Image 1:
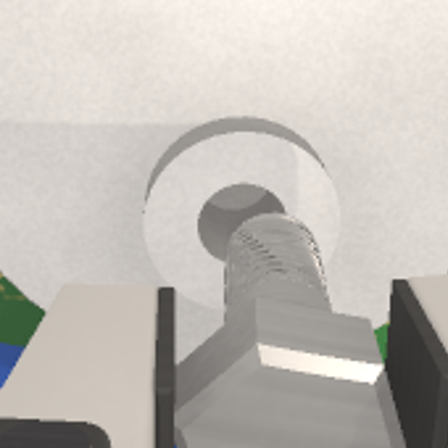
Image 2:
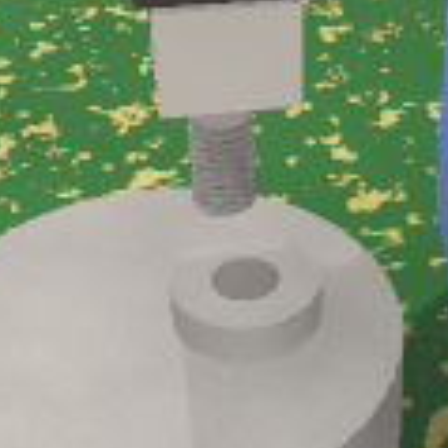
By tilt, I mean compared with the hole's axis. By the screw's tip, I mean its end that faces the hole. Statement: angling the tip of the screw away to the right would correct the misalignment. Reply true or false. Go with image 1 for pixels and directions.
false
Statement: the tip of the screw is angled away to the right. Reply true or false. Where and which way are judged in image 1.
true
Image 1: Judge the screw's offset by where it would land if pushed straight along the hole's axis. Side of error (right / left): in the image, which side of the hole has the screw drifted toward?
Right
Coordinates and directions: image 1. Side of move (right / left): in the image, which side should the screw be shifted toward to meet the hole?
Left
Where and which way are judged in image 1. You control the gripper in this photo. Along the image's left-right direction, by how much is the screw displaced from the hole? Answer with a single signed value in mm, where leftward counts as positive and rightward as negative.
-2.5 mm
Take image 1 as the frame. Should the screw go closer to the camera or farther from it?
Farther
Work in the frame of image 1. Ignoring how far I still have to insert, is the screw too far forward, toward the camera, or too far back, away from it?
It's too far forward.
